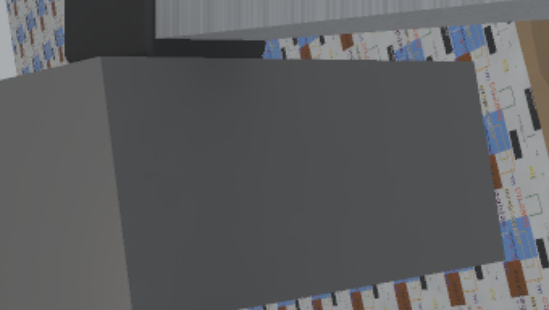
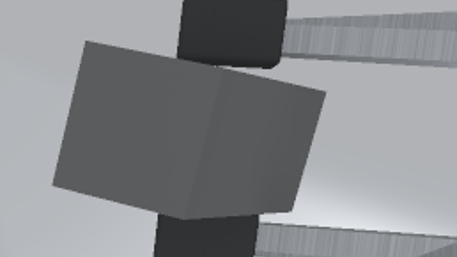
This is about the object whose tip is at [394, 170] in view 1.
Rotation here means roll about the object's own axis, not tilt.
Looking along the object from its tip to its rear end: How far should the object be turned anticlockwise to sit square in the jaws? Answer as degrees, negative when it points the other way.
9
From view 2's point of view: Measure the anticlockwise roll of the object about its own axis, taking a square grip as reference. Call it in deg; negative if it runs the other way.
-9
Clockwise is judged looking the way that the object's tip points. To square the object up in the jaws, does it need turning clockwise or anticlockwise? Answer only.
Clockwise
